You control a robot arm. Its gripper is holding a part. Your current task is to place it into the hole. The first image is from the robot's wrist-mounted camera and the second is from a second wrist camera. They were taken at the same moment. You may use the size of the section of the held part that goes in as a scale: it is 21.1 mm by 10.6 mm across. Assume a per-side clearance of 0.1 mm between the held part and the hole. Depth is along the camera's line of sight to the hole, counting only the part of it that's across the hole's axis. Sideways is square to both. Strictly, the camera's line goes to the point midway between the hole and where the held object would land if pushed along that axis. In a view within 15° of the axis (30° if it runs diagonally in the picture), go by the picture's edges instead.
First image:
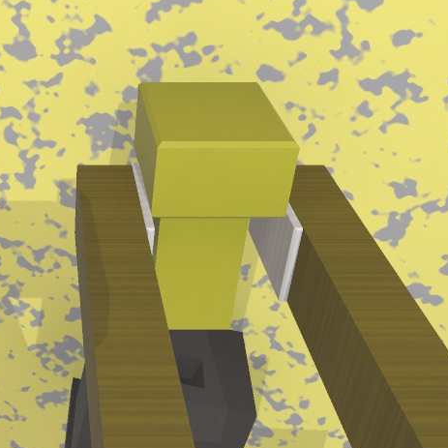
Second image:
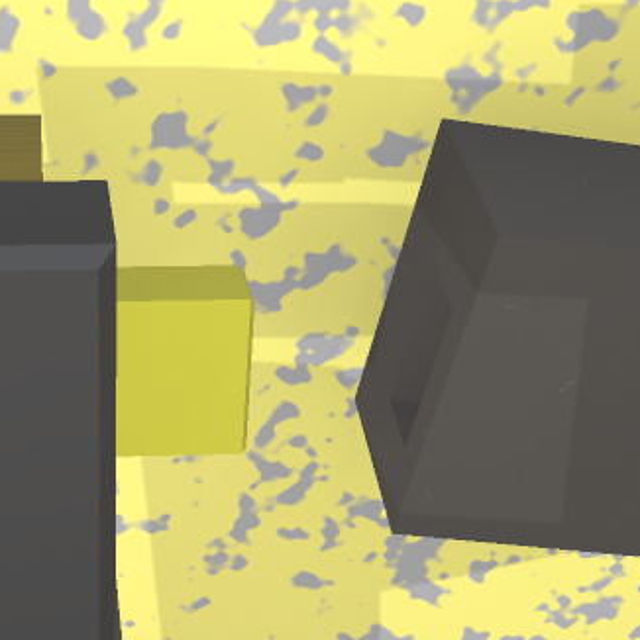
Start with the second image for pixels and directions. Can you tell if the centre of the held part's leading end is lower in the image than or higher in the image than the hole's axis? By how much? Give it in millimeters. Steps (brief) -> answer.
Tip at (245, 359), hole at (419, 358)
Gap along the axis ≈ 23.5 mm
Pushed straight in, it lands at (425, 379)
Its miss has a component of 20.7 px toward the bottom of the picture
Scale that way ≈ 7.79 px/mm
Offset = 20.7 / 7.79 = 2.7 mm
Answer: 2.7 mm lower
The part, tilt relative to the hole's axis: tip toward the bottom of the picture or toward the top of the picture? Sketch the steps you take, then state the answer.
Tip at (245, 359)
10 mm back along its center line: (165, 361)
If it were straight, that would be at (166, 351)
The difference has a component of 10.2 px toward the bottom of the picture
At about 8.04 px/mm, that's 10.2 / 8.04 = 1.3 mm
Its rear end leans asin(1.3 / 10) = 7° that way, so its tip points toward the top of the picture
Answer: up
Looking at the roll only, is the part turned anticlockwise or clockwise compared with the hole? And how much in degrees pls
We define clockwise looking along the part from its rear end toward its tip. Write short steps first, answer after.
Across its tip, its midline runs from (241, 429) to (249, 286)
Matched to the hole, that would run from (239, 423) to (250, 291)
So it's rolled about 8° anticlockwise
Answer: 8° anticlockwise
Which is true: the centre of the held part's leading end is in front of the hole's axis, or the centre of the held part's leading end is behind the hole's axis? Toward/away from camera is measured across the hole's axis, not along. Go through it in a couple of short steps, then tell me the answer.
The second image: tip at (245, 359), hole at (419, 358)
The first image: tip at (184, 316), hole at (166, 365)
Let g be the gap along the axis, d the offset away from the second image's camera, and s the offset downward in the second image
s ≈ 2.7 mm
In the second image it looks 21.3 mm out along the axis: 0.95 g + 0.31 d = 21.3
In the first image it looks 0.7 mm across the axis (right is positive): -0.74 d - 0.68 s = 0.7
Solving: g = 23.5 mm, d = -3.4 mm
Answer: in front
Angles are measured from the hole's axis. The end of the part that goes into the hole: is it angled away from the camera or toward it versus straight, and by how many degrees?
Toward the camera, 3°
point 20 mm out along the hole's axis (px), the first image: (182, 314)
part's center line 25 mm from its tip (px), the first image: (194, 242)
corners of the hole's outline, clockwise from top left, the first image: (130, 343), (202, 358), (205, 388), (129, 372)
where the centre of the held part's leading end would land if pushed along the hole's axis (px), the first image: (165, 377)
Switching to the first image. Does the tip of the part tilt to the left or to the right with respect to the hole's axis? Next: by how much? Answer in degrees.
7° right
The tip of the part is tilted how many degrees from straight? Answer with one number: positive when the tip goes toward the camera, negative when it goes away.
-3°
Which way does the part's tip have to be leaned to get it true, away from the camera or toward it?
Toward
